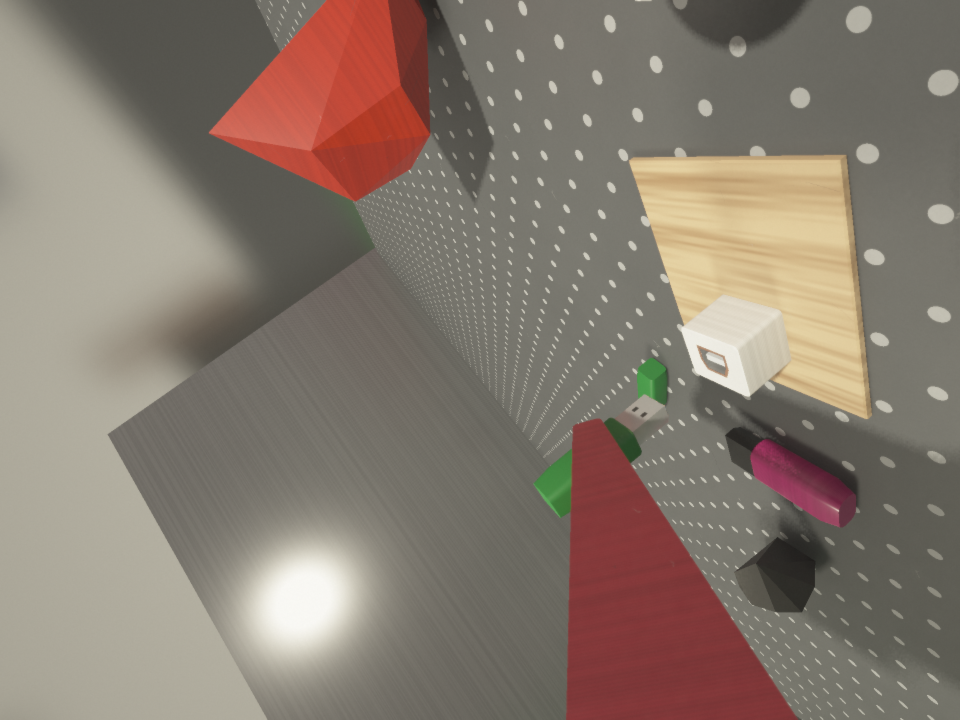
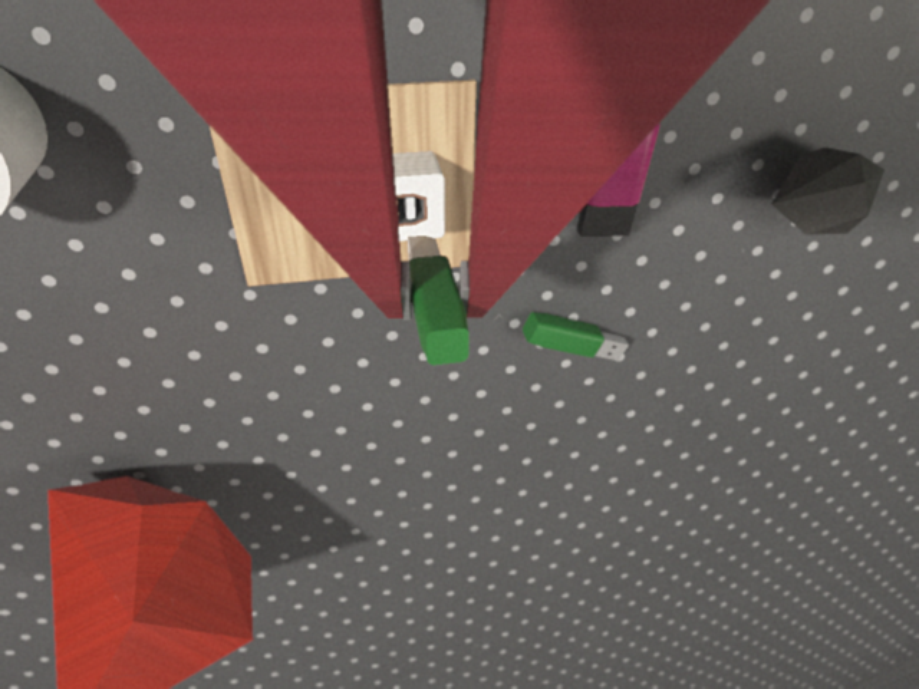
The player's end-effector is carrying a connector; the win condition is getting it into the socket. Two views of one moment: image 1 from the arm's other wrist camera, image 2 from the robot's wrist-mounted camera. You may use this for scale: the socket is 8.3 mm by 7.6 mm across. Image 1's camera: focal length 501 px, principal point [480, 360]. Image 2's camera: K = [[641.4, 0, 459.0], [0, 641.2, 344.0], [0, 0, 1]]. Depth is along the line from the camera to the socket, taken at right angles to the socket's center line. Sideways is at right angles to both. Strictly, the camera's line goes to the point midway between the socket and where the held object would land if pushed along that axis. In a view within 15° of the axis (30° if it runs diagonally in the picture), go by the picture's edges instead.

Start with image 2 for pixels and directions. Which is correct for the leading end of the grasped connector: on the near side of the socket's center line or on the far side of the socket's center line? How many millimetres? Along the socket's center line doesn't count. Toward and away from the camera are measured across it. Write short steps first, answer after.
Image 2: leading end at [421, 248], socket at [411, 209]
Image 1: leading end at [658, 408], socket at [713, 361]
Let g be the gap along the axis, d the offset away from image 2's camera, and s the offset to the right in image 2
s ≈ 0.1 mm
In image 2 it looks 10.2 mm out along the axis: 0.47 g + 0.88 d = 10.2
In image 1 it looks 19.3 mm out along the axis: 0.89 g + 0.37 d + 0.27 s = 19.3
Solving: g = 21.6 mm, d = 0.0 mm
=> 0.0 mm
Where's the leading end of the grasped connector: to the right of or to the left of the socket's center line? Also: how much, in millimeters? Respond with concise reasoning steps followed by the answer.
Leading end at [421, 248], socket at [411, 209]
Gap along the axis ≈ 21.7 mm
Pushed straight in, it lands at [411, 209]
Its miss has a component of 0.3 px right
Scale that way ≈ 3.5 px/mm
Offset = 0.3 / 3.5 = 0.1 mm
=> right, 0.1 mm
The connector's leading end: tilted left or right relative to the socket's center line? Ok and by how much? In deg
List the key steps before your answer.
Leading end at [421, 248]
30 mm back along its center line: [439, 316]
If it were straight, that would be at [440, 316]
The difference has a component of 0.3 px left
At about 4.46 px/mm, that's 0.3 / 4.46 = 0.1 mm
Its rear end leans asin(0.1 / 30) = 0° that way
=> 0°
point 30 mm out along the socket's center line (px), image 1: [636, 426]
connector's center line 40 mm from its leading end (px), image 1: [549, 498]
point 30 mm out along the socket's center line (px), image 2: [426, 265]
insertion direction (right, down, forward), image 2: [-0.18, -0.62, 0.76]
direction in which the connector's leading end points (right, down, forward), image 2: [-0.18, -0.62, 0.76]
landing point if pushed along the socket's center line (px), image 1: [713, 362]
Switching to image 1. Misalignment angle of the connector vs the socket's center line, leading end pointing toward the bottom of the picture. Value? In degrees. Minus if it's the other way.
0
